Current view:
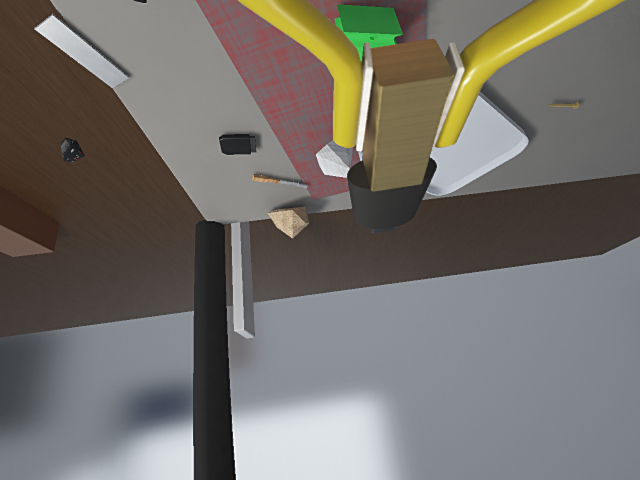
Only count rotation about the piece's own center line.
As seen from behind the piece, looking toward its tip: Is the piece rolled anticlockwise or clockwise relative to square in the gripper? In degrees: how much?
Anticlockwise, 8 deg

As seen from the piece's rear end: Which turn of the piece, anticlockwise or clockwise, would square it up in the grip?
Clockwise
